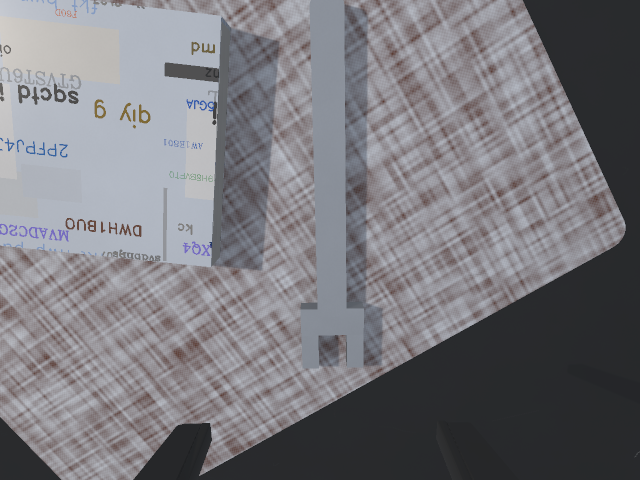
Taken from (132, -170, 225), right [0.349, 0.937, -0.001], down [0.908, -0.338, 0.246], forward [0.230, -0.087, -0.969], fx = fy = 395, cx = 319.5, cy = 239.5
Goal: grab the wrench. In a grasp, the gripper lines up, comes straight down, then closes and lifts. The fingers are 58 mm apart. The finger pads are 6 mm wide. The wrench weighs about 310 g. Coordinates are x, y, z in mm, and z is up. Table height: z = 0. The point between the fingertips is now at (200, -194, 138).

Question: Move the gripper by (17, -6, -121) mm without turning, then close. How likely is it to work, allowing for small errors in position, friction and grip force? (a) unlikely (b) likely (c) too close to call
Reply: a
